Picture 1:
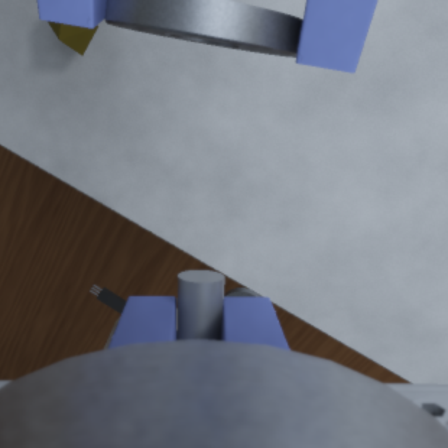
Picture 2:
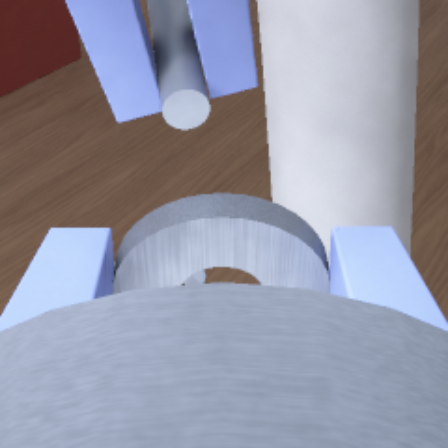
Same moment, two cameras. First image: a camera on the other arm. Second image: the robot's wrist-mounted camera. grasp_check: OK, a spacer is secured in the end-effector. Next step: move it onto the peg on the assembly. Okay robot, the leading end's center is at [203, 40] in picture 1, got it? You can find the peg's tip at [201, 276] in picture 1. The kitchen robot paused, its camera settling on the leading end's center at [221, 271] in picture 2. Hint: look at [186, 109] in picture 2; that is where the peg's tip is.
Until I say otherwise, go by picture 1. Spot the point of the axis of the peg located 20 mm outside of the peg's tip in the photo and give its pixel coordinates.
[206, 143]

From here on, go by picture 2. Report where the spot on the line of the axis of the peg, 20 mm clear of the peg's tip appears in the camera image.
[200, 195]

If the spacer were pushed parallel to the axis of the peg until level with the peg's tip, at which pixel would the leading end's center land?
[194, 116]

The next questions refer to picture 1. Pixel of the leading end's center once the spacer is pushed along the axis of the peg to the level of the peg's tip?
[195, 273]

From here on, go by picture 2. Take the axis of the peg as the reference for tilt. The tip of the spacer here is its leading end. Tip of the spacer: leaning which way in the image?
Right

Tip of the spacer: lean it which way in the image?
Left

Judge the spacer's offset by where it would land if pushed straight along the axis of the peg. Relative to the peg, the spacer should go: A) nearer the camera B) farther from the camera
A

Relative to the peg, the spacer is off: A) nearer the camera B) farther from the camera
B

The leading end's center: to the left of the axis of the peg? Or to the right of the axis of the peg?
right

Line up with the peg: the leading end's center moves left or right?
left
